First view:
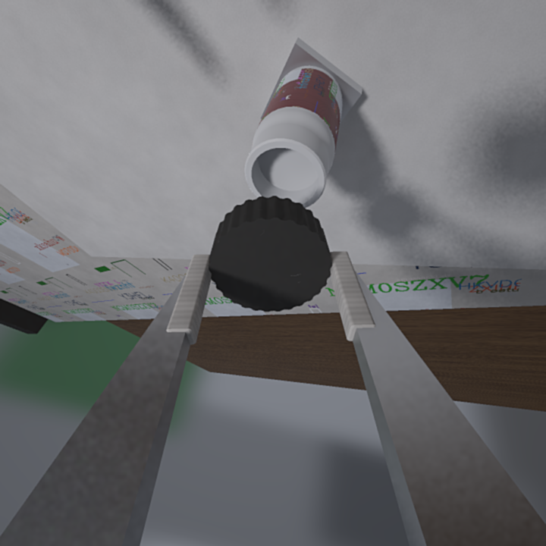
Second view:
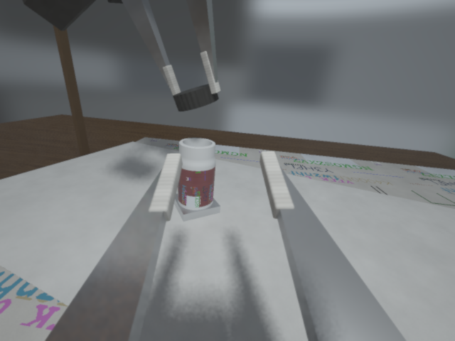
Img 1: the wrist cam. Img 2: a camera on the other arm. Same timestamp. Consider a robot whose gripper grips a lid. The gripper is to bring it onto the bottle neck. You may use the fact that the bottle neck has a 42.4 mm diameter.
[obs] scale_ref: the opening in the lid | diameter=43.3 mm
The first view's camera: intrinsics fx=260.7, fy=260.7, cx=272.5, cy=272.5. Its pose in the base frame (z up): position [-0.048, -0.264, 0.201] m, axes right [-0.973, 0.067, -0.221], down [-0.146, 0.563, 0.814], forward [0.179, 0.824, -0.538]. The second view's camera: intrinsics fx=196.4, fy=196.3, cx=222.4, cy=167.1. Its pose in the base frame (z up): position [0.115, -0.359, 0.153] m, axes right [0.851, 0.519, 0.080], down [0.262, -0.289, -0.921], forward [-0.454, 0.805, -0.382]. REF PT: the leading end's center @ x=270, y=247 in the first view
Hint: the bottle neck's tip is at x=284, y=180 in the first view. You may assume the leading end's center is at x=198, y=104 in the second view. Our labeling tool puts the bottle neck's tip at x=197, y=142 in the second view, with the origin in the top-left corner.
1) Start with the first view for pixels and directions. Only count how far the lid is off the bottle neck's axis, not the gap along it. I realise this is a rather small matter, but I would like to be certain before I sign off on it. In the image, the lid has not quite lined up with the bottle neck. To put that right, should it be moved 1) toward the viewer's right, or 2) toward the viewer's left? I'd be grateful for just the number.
2
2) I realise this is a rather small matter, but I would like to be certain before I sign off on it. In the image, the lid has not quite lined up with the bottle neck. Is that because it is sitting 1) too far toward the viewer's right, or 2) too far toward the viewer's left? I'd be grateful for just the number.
1
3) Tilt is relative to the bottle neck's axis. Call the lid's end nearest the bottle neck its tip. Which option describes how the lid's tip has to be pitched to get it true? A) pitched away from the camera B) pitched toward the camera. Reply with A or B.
B
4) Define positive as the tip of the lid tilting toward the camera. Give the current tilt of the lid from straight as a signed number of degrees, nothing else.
-18
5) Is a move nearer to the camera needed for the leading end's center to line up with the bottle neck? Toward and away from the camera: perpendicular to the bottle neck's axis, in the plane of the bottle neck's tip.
yes
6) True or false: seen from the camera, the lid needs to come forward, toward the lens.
True
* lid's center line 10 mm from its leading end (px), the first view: x=270, y=261
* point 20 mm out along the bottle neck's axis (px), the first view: x=275, y=206
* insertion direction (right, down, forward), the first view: [0.22, -0.81, 0.54]
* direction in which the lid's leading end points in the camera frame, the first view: [-0.01, -0.66, 0.75]
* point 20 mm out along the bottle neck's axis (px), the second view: x=198, y=125
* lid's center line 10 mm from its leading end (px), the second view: x=195, y=95
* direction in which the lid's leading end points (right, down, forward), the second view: [0.26, 0.86, 0.45]
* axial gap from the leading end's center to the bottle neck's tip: 42 mm
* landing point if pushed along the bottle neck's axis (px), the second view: x=197, y=141
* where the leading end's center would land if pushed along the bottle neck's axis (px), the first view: x=288, y=185
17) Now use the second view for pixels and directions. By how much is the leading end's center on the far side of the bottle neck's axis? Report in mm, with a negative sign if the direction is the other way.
4
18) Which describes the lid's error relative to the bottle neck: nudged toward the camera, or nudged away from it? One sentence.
It's nudged away from the camera.
